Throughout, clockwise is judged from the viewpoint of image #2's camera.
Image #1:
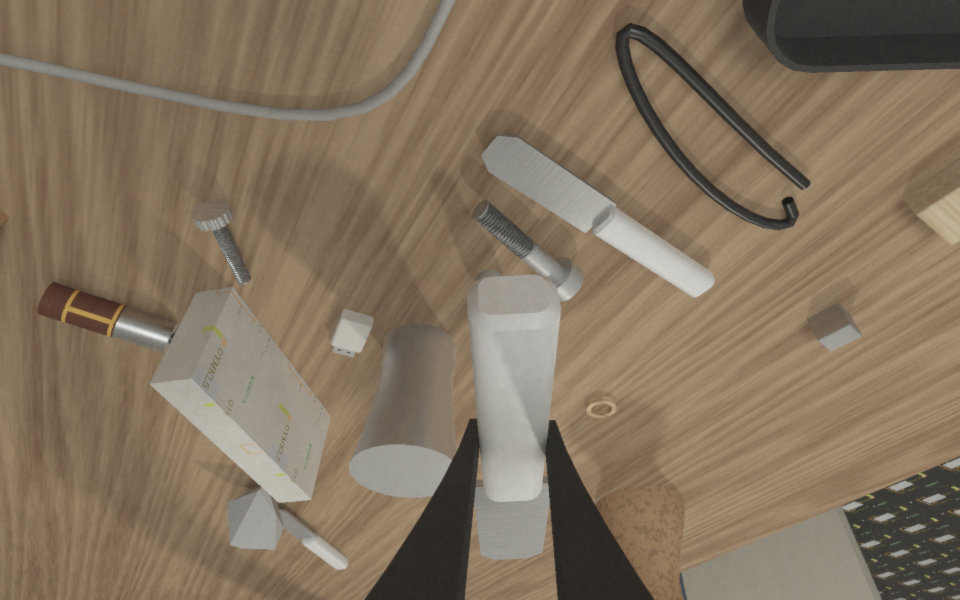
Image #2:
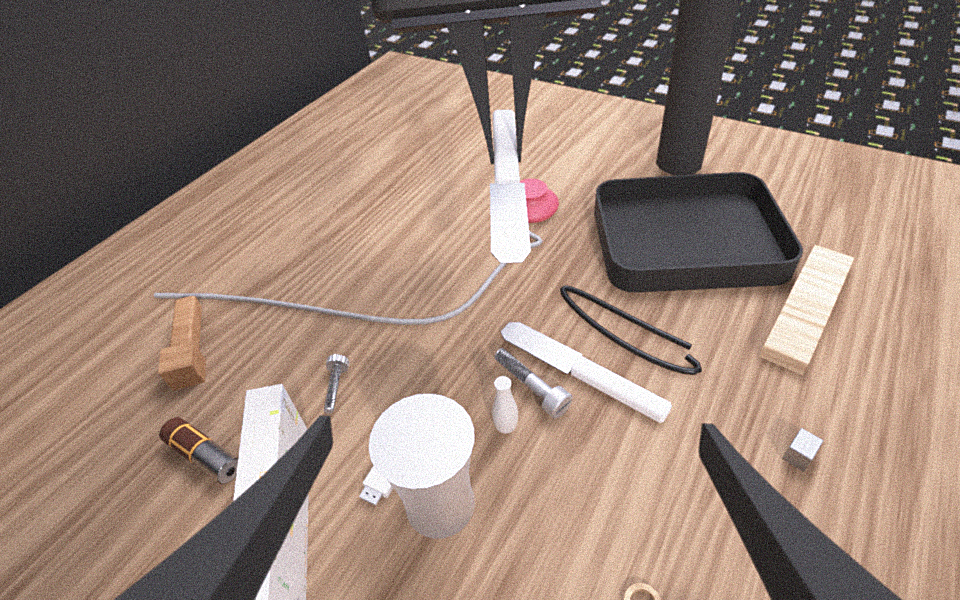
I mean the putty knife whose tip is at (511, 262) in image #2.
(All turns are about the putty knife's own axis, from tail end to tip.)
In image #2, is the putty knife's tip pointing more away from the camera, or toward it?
toward
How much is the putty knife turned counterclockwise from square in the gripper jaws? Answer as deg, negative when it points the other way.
-5
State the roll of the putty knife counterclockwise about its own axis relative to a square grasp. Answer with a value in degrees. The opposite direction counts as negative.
-5
